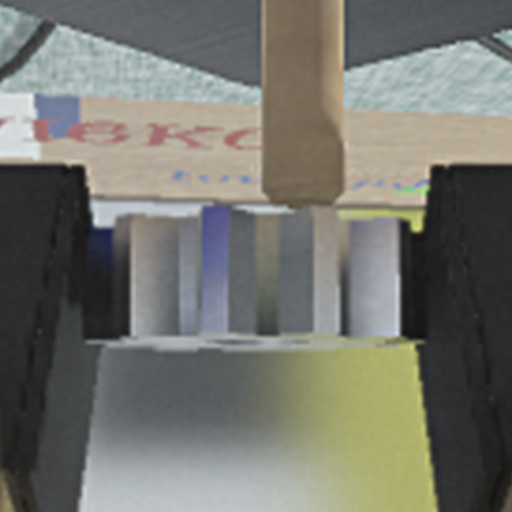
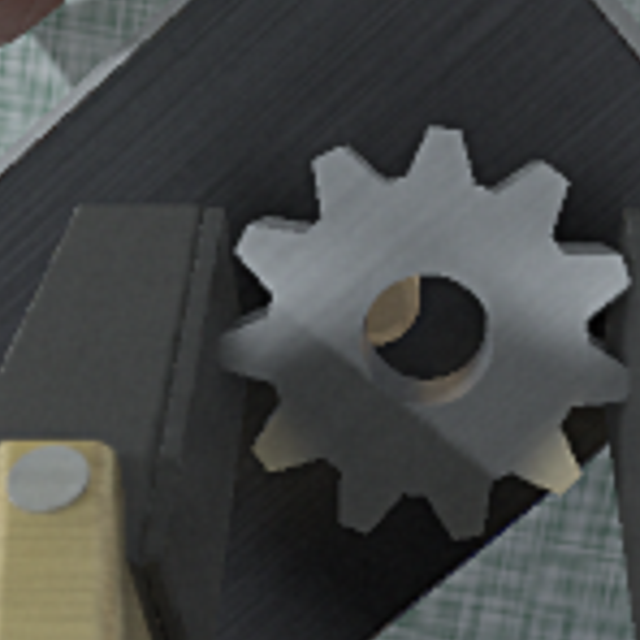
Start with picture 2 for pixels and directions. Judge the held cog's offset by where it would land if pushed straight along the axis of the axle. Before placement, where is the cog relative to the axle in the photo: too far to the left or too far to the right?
It's too far to the right.

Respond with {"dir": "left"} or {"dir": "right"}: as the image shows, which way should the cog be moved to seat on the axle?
{"dir": "left"}

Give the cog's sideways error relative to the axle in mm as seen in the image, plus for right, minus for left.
+4.3 mm

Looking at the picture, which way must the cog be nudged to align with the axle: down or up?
Up

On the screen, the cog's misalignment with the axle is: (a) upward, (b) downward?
(b) downward

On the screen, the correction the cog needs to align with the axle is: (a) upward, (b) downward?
(a) upward
